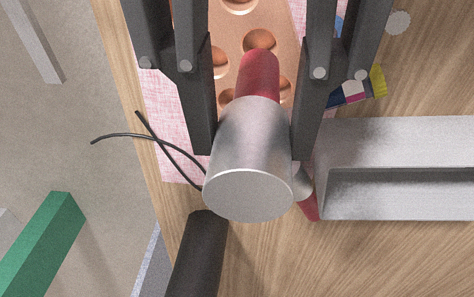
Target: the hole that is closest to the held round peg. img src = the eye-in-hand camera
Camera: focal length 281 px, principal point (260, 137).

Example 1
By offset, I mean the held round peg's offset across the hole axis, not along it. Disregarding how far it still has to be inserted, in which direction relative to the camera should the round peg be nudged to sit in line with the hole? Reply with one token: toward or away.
away

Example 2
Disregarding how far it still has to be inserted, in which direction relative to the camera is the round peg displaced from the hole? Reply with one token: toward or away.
toward

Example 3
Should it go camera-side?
No.

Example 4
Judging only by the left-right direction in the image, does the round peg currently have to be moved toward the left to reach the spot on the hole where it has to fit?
Yes

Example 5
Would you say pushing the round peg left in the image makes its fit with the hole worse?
No

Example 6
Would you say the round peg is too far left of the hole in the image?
No
